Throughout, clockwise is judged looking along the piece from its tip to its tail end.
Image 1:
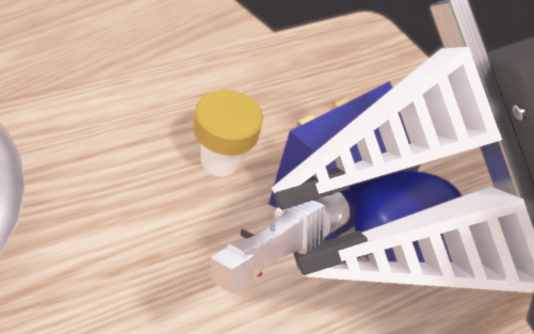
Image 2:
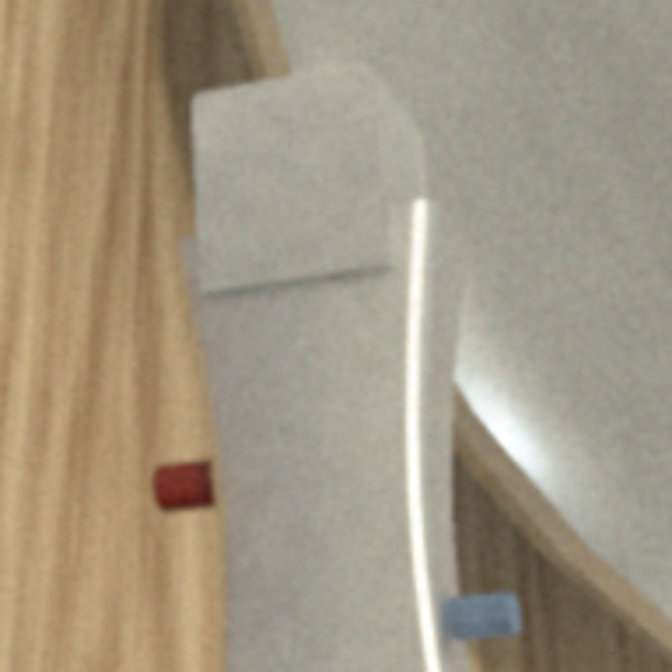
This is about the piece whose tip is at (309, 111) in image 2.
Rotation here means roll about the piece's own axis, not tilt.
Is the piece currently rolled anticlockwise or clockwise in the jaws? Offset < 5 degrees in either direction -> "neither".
Clockwise
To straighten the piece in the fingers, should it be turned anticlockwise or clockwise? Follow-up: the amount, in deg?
24 degrees anticlockwise
